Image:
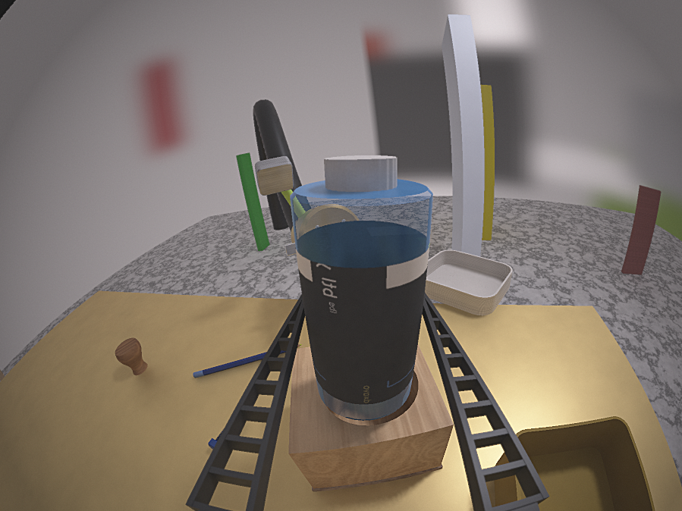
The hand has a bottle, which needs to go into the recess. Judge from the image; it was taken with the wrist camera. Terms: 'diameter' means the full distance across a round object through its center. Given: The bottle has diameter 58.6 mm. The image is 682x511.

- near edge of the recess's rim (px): (375, 424)
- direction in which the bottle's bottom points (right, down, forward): [0.03, 0.86, 0.51]
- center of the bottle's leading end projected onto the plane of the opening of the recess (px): (365, 391)
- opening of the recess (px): (369, 384)
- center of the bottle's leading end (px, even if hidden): (364, 383)
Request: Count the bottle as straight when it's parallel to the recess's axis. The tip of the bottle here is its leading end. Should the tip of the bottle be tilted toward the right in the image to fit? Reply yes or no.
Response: yes
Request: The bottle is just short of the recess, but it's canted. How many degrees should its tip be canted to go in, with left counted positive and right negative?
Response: -4.9°
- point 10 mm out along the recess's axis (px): (368, 374)
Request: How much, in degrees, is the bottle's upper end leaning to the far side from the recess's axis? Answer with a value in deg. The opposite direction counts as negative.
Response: -0.3
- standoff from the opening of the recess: 8 mm
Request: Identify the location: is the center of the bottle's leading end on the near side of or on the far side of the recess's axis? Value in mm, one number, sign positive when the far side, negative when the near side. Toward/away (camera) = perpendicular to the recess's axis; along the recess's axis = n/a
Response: -5
